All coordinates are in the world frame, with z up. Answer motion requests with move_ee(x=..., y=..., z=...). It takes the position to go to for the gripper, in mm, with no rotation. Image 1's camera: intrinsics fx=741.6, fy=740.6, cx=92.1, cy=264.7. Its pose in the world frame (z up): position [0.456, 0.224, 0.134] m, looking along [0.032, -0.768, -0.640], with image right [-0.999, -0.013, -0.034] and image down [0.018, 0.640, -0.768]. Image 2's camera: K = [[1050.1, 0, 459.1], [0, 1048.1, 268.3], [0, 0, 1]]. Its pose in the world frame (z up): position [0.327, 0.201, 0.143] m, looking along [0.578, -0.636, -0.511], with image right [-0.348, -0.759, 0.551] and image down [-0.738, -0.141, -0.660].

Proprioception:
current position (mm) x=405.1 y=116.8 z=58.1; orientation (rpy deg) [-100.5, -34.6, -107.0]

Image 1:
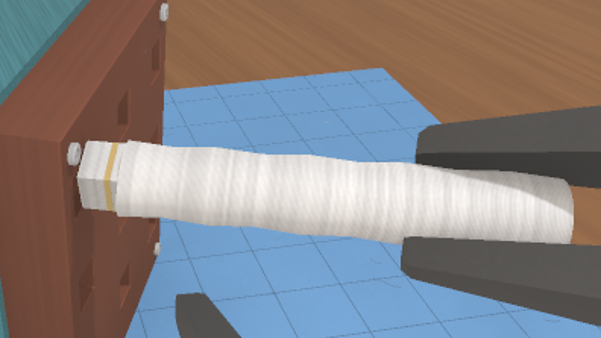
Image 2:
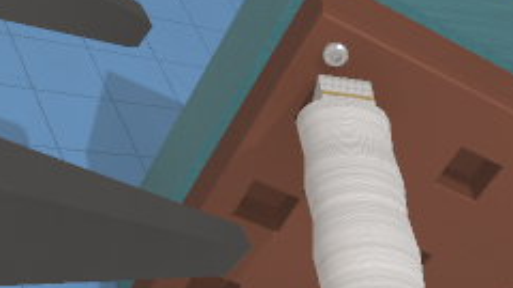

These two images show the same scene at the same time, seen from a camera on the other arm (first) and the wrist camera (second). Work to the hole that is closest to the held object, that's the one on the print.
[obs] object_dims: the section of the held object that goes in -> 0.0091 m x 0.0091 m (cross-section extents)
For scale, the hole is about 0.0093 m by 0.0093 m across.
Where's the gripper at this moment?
x=405.1 y=116.8 z=58.1
